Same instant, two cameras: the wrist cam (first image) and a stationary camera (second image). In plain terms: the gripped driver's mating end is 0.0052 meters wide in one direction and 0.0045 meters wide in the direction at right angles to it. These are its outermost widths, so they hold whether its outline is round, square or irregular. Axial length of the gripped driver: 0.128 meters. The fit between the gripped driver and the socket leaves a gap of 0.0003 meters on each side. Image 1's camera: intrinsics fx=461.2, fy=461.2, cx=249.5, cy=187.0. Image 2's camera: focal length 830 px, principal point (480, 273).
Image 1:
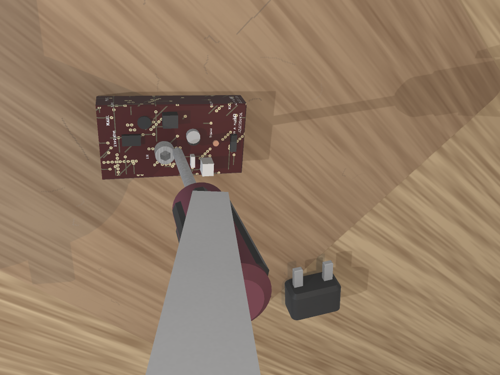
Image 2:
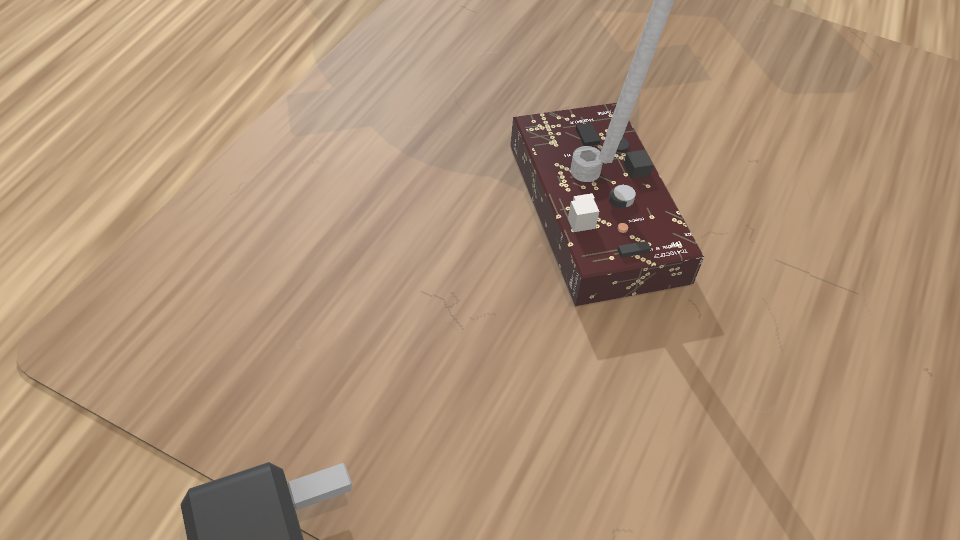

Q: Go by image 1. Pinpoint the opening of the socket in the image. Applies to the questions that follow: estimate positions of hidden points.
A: (165, 155)

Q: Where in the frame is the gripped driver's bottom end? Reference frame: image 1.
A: (177, 151)

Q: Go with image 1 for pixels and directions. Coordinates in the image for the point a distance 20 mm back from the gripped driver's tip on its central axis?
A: (182, 164)

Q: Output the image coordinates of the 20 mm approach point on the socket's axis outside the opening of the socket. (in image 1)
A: (169, 173)

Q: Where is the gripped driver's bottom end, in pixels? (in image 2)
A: (605, 159)

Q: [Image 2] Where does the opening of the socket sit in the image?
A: (588, 155)

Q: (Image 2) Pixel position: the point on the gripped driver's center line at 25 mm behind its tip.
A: (627, 98)

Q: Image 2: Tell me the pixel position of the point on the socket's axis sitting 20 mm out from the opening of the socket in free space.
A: (597, 108)

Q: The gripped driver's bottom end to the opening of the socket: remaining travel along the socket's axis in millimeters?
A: 3 mm

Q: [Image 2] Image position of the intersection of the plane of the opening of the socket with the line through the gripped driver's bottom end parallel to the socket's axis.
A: (604, 165)

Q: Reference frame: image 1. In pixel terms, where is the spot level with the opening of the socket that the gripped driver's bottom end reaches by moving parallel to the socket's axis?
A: (176, 149)

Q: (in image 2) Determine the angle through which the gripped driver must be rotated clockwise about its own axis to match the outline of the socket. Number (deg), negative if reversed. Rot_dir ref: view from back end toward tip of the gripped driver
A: 0

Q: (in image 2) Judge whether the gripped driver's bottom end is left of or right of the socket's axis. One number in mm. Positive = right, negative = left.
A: 6

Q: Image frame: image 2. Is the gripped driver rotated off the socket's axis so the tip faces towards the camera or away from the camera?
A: Towards

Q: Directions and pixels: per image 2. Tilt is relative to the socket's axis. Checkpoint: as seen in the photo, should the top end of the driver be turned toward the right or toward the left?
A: left

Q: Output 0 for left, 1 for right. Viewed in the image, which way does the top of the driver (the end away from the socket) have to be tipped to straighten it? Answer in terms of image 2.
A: 0

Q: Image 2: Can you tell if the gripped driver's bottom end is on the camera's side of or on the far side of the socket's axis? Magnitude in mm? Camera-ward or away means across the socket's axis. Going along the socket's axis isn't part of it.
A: 3 mm to the camera's side

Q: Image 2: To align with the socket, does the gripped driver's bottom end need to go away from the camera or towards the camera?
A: Away
